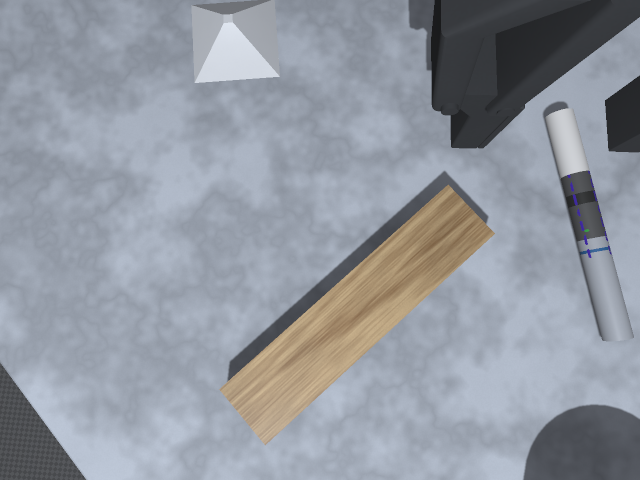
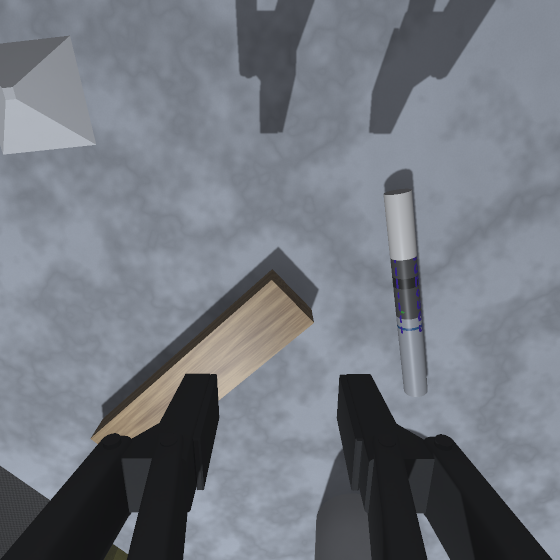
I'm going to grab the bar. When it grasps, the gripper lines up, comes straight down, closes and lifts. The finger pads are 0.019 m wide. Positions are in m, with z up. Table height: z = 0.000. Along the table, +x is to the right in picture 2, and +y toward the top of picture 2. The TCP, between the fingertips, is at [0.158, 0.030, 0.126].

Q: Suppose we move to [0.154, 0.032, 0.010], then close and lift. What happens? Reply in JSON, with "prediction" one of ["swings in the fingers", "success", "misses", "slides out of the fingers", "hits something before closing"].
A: {"prediction": "slides out of the fingers"}

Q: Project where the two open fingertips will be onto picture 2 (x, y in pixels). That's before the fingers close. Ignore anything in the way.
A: [238, 282] and [306, 282]

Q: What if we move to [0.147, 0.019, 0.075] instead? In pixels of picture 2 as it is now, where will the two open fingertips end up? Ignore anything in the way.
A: [211, 351] and [299, 352]

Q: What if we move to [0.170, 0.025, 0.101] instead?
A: [256, 370] and [357, 371]

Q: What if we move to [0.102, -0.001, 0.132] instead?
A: [70, 476] and [185, 477]

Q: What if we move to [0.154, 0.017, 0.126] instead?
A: [209, 424] and [325, 425]

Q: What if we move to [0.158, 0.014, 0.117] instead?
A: [223, 415] and [332, 416]

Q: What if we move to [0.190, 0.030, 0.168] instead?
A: [318, 494] and [482, 495]

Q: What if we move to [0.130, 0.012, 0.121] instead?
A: [149, 427] and [260, 427]

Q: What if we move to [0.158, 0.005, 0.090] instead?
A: [232, 393] and [324, 394]
